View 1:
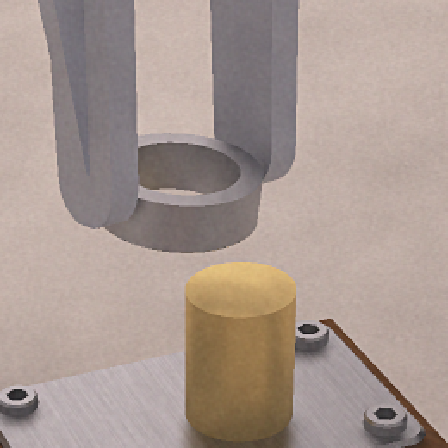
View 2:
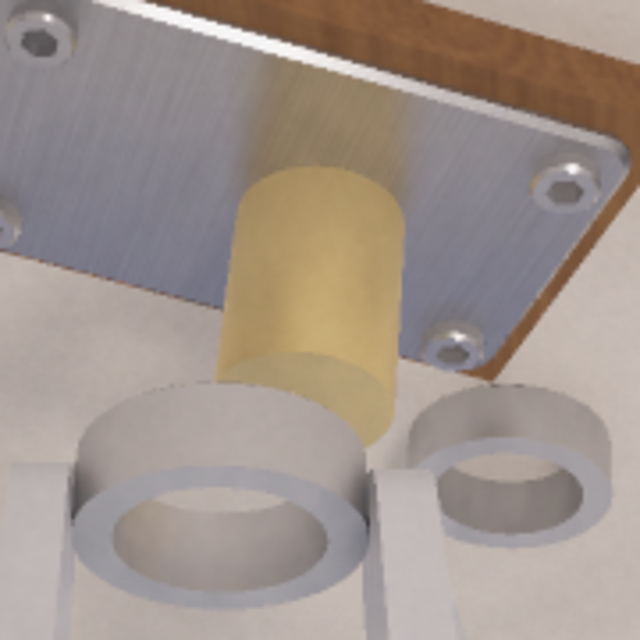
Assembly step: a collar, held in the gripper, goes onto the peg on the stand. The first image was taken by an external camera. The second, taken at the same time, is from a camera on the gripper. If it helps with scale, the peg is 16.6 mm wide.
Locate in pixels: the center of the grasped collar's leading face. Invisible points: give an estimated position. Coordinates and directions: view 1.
(175,215)
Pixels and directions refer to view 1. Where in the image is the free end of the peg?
(240,289)
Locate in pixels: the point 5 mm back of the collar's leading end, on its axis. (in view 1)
(178,185)
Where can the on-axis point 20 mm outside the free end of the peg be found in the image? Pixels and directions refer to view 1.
(242,170)
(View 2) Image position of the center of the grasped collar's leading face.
(220,460)
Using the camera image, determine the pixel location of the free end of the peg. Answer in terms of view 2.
(302,407)
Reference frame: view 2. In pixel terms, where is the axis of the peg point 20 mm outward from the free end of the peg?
(284,600)
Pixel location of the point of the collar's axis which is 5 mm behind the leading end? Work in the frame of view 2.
(220,513)
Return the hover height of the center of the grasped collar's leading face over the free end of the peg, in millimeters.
11.6 mm
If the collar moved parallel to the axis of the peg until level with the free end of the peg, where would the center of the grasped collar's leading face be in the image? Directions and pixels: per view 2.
(234,350)
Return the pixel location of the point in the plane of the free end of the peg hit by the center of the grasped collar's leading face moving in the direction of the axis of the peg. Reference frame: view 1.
(175,283)
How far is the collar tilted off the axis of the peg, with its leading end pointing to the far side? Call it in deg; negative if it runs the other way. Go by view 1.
-2
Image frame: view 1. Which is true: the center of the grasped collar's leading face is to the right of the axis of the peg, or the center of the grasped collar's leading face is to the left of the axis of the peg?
left
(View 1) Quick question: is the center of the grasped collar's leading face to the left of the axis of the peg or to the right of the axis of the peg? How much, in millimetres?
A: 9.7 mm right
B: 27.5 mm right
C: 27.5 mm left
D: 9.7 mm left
D
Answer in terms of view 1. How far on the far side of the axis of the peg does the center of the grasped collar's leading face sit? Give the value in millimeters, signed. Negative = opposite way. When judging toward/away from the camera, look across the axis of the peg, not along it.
2.0
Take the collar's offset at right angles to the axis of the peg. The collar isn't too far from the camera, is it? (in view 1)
Yes, it is.
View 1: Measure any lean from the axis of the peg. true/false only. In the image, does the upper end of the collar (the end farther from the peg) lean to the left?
false
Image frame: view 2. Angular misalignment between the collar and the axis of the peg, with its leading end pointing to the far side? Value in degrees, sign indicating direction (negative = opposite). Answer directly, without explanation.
-2
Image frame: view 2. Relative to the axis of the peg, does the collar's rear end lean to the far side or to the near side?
far side
